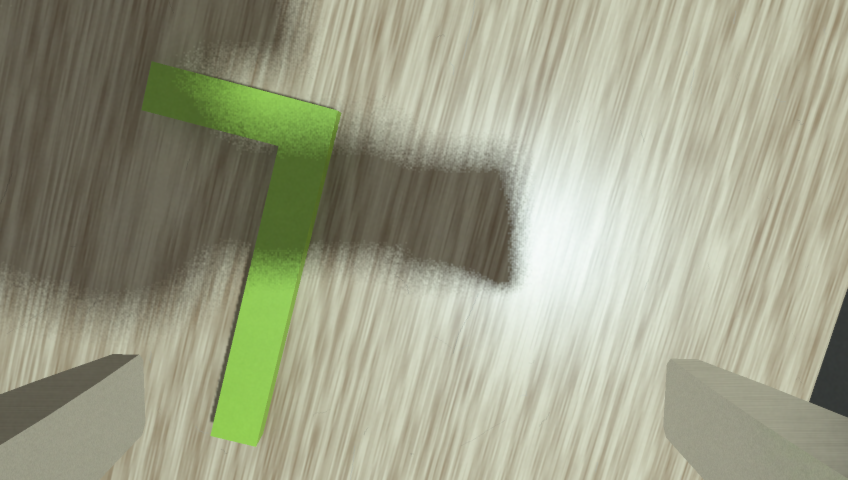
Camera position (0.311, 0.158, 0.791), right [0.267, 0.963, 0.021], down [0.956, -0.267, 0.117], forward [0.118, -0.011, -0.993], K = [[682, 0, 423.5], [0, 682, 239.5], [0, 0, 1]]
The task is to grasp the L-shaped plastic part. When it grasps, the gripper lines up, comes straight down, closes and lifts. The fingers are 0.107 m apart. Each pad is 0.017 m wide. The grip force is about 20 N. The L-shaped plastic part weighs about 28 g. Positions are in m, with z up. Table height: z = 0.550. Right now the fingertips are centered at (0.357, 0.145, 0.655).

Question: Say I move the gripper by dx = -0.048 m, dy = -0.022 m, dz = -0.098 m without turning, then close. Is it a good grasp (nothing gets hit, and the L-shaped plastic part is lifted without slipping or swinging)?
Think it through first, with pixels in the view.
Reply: Open fingertips: (148, 178) and (463, 183)
Their height above the table: 0.007 m
Way in: clear.
The fingers overlap it by 0.005 m from their tips.
Width at the pads: 0.020 m
Once gripped, the pads press on it head-on.
Weight: about 28 g
Center of mass: (260, 228), 0.021 m horizontally from the middle of where it's gripped
The pads can hold that.
Answer: Yes.
